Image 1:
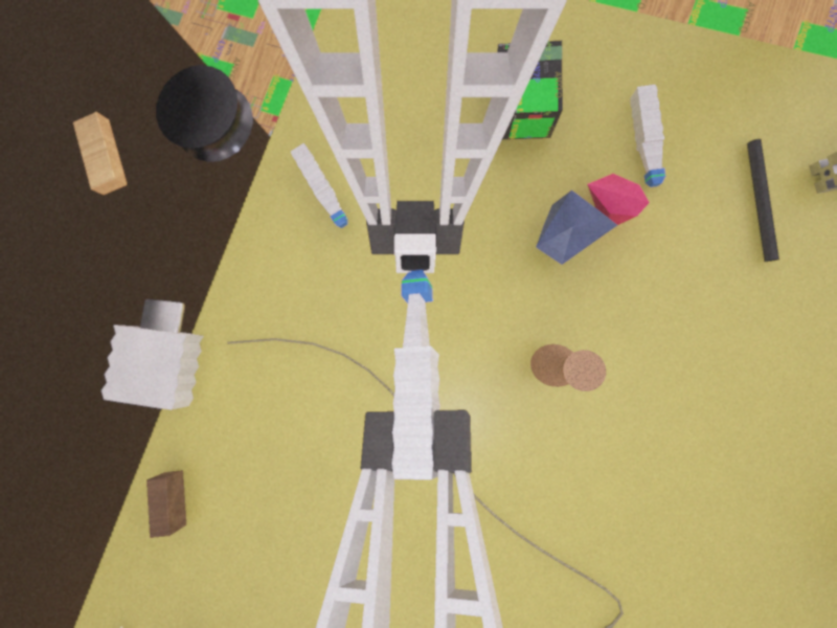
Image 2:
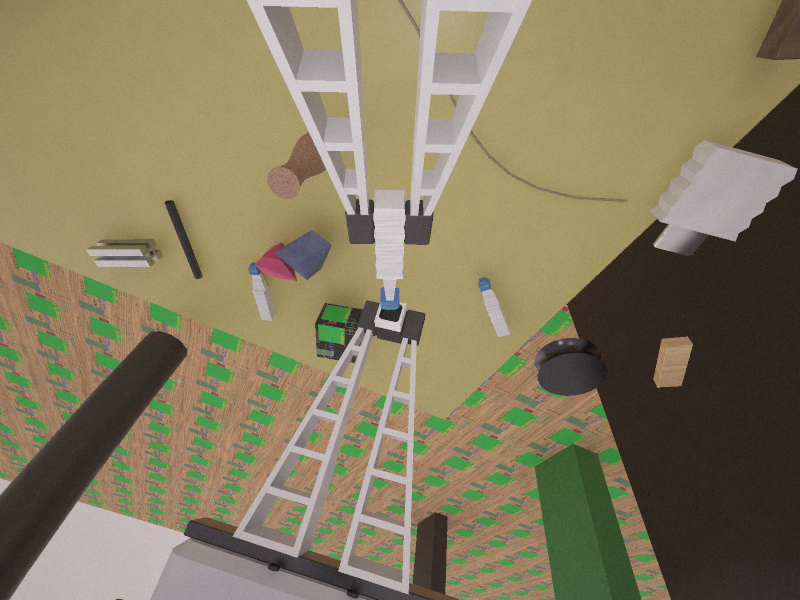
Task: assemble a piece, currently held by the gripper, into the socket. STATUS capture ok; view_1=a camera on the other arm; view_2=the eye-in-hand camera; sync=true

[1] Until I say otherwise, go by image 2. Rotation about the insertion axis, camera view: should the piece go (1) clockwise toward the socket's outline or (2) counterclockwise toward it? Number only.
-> 1
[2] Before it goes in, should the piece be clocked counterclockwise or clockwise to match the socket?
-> clockwise
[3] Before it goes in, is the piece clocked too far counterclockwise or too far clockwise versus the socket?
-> counterclockwise
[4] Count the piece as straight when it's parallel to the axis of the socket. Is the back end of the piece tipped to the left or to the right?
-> right
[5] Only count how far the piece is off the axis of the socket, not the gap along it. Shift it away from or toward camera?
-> Toward
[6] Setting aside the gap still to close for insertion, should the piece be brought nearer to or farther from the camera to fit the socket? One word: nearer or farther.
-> nearer
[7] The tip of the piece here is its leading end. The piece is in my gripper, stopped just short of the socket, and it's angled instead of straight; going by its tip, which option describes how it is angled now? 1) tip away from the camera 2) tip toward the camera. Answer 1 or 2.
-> 2
